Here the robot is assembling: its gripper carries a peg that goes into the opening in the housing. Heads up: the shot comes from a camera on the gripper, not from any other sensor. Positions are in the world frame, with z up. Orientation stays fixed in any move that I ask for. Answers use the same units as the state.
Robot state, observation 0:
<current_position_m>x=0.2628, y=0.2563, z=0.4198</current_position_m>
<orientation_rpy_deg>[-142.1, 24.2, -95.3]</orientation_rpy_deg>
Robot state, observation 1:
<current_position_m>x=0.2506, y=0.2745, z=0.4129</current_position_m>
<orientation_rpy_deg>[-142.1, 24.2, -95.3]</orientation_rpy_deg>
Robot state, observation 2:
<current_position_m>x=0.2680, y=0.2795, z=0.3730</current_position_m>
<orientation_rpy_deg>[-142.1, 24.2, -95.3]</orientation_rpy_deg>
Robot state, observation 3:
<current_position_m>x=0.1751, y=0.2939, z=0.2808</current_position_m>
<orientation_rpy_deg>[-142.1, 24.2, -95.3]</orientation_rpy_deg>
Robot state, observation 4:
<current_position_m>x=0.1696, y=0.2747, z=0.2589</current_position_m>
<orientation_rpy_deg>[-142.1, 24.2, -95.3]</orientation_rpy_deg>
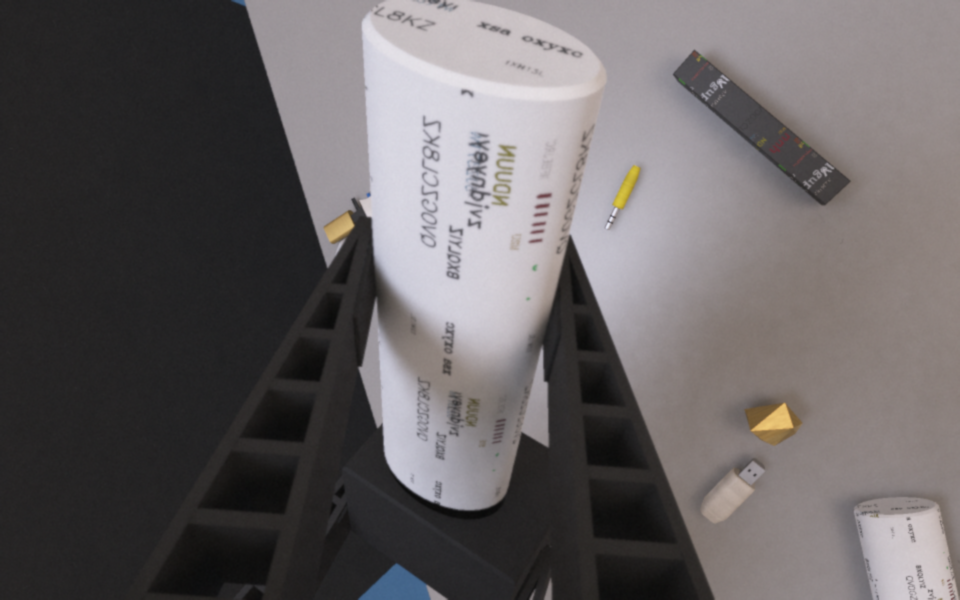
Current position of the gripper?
x=0.1696, y=0.2747, z=0.2589
